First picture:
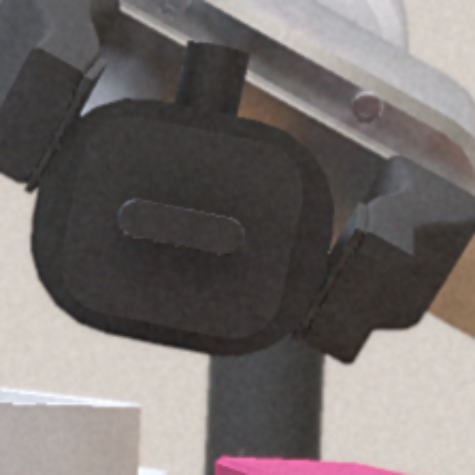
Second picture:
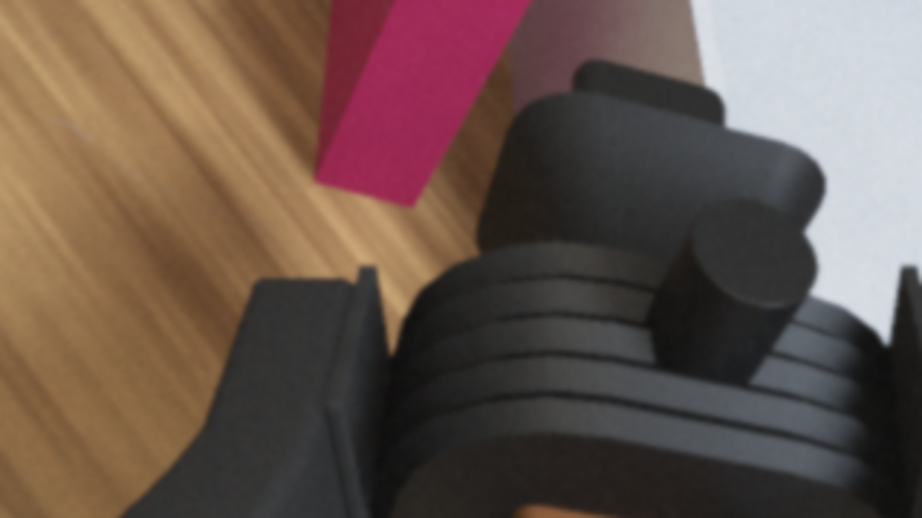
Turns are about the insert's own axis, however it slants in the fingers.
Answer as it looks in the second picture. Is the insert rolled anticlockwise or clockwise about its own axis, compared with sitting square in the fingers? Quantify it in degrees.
17° clockwise

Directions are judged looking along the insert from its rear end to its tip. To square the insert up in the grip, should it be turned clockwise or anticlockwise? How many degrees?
17° anticlockwise
